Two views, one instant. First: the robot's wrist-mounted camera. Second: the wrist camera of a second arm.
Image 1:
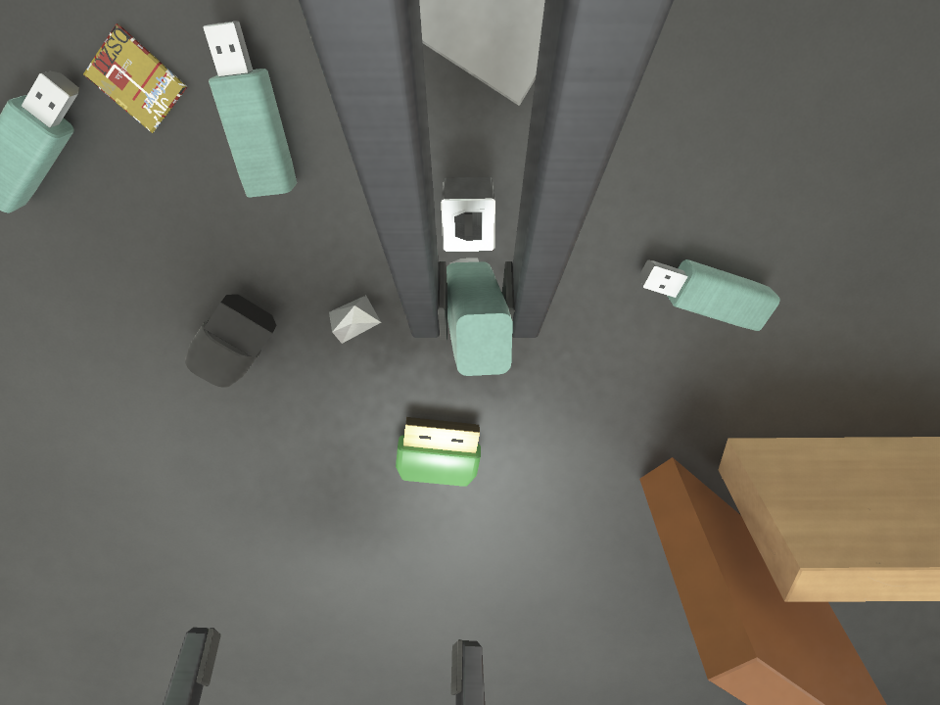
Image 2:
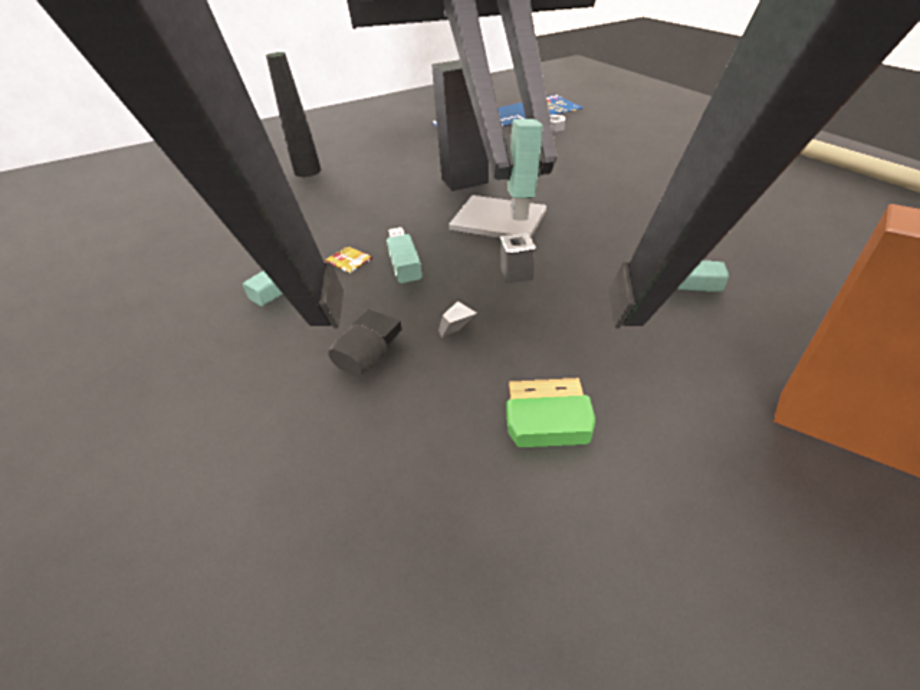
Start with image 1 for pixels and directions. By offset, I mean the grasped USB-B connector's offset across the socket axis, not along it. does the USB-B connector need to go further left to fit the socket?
no

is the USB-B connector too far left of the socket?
yes

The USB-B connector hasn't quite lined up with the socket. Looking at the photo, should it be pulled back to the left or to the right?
It should be pulled back to the right.

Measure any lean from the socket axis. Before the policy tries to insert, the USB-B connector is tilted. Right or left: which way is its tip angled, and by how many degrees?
Left, 6 degrees

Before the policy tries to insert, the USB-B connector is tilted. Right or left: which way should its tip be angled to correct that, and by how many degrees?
Right, 6 degrees

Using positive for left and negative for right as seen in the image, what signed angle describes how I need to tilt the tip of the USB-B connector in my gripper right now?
-6°

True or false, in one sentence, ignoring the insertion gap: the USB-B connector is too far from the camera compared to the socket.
True, it is too far from the camera.

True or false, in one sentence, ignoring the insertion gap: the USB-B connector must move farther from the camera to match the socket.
False, it must not move farther from the camera.

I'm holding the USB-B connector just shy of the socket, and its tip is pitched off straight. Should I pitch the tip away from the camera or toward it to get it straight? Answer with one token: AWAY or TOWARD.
TOWARD

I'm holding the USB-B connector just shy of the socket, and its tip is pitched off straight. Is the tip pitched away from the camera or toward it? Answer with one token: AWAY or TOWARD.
AWAY

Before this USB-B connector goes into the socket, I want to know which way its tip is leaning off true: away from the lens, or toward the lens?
Away from the lens
